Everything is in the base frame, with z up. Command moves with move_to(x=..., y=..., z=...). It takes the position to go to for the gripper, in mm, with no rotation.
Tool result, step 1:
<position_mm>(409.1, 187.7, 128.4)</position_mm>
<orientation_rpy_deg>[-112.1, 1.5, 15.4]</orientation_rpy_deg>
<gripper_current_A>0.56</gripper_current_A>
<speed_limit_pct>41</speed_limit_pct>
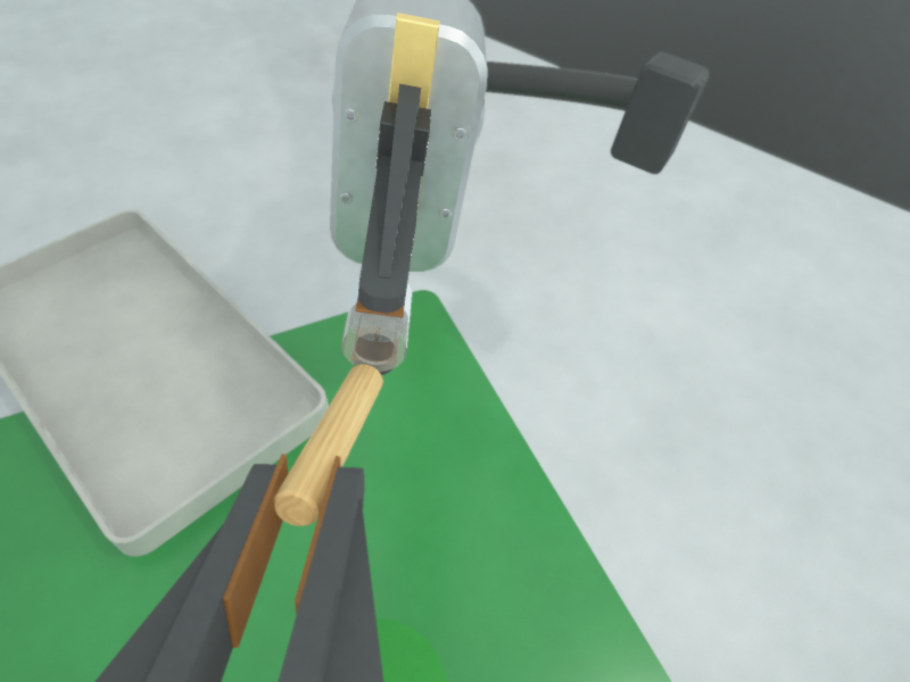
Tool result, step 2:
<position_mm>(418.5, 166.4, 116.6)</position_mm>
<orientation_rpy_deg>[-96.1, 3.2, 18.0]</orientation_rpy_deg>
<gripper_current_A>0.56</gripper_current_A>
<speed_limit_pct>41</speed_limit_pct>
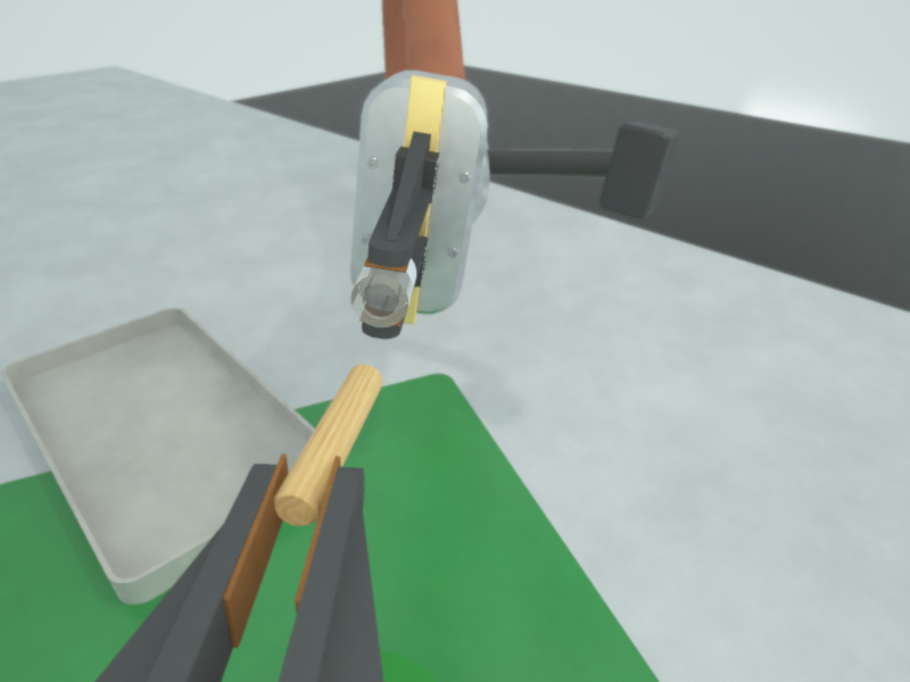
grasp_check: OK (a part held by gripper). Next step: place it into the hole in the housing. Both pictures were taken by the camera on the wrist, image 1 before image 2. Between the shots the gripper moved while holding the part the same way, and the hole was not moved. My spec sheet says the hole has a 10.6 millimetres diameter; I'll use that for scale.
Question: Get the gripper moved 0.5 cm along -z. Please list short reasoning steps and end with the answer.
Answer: Now at (418.5, 166.4, 116.6)
Move by (0.0, 0.0, -5.0)
x: 418.5 + 0.0 = 418.5
y: 166.4 + 0.0 = 166.4
z: 116.6 - 5.0 = 111.6
Answer: move_to(x=418.5, y=166.4, z=111.6)

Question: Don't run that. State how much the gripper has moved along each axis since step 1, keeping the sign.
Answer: (9.4, -21.3, -11.8)
